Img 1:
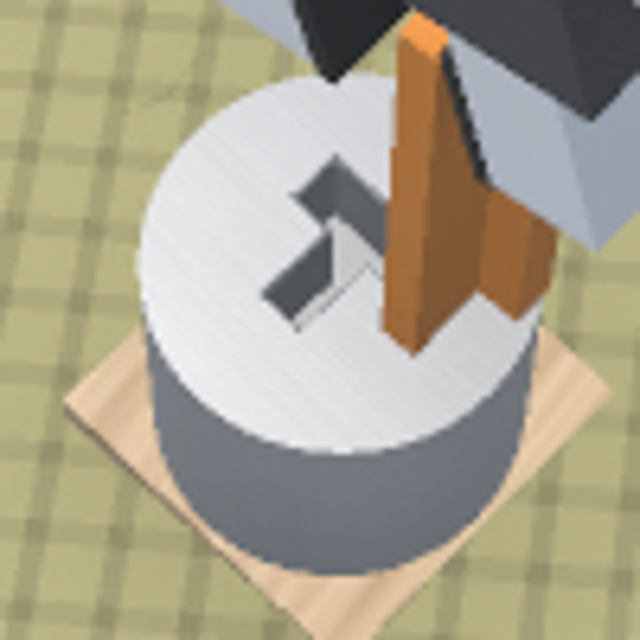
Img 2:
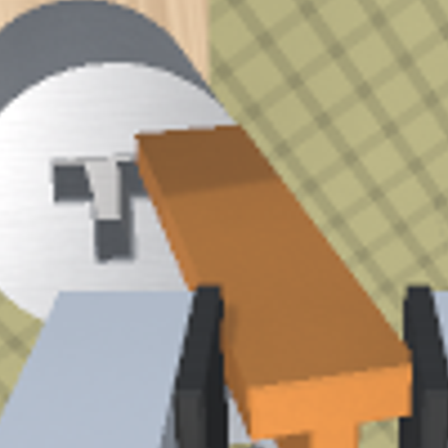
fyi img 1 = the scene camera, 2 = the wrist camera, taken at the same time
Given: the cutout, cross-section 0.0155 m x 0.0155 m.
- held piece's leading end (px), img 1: (446, 294)
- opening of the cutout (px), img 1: (336, 258)
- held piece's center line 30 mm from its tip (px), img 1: (458, 176)
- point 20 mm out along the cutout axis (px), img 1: (337, 183)
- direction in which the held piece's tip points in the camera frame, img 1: [-0.09, 0.46, 0.88]
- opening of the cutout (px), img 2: (113, 210)
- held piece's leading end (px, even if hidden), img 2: (191, 178)
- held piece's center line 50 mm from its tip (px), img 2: (277, 341)
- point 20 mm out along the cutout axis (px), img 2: (133, 269)
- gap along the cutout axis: 1.4 mm
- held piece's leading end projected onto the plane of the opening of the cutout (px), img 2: (189, 175)
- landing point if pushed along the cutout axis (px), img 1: (446, 299)
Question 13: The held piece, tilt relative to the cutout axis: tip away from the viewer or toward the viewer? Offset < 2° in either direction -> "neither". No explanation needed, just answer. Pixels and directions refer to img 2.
neither
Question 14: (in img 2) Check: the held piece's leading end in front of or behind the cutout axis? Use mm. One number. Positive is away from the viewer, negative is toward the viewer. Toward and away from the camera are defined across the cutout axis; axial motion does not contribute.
-0.6
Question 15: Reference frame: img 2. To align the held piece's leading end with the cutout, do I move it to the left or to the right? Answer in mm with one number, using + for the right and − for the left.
-11.9
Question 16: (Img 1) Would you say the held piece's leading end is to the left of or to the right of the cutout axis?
right
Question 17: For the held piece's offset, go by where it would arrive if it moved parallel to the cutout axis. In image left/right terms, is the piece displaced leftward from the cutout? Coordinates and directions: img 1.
No
